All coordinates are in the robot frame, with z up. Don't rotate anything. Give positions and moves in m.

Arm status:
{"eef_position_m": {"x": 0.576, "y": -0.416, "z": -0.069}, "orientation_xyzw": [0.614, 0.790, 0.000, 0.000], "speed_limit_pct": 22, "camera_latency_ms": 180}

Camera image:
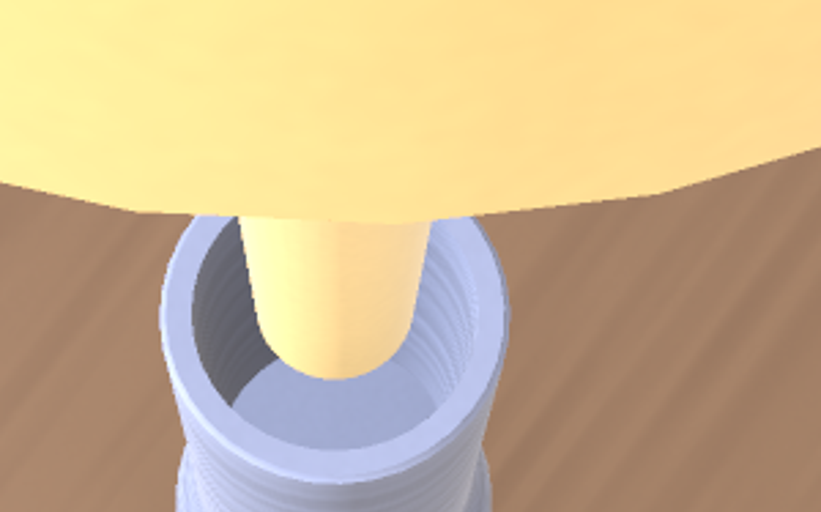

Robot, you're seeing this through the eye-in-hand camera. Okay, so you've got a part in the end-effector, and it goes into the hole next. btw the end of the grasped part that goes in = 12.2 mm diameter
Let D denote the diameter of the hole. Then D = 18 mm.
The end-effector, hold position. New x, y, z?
{"x": 0.576, "y": -0.416, "z": -0.069}
